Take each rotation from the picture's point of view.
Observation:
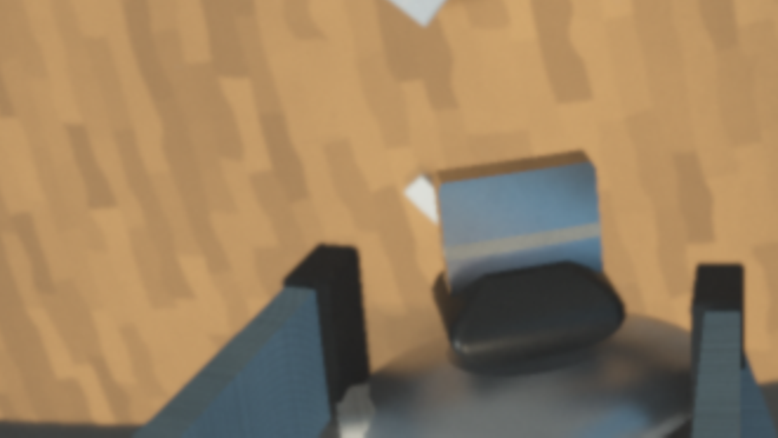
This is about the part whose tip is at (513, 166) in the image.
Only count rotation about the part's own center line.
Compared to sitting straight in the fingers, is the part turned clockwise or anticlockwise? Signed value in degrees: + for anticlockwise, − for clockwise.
24
